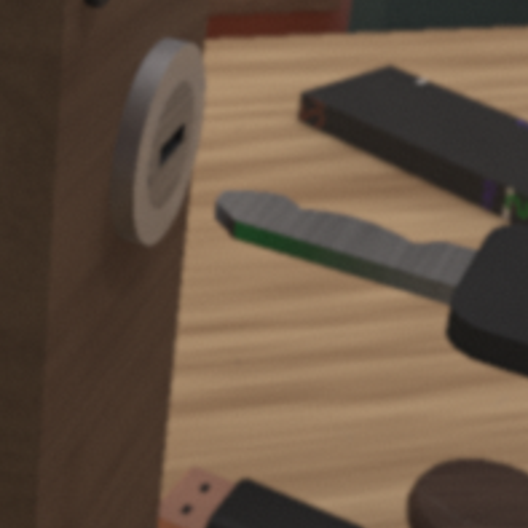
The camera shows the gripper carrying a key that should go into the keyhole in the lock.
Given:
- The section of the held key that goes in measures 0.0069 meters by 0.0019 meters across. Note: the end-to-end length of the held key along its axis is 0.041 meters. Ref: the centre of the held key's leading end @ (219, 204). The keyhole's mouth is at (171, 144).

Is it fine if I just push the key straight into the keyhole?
No. Tilt the key's tail end 3° up in the image and 5° away from the camera, pivoting on its tip. Move the key 4.4 mm up in the image and 7.5 mm away from the camera. Then push it straight in.
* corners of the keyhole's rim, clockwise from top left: (185, 120), (183, 141), (157, 169), (159, 147)
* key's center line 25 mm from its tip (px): (498, 286)
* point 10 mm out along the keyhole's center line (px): (270, 167)
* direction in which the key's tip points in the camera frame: [-0.87, -0.23, 0.44]
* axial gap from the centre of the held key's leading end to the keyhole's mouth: 7.7 mm
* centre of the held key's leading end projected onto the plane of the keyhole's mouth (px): (139, 184)
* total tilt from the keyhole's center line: 6°
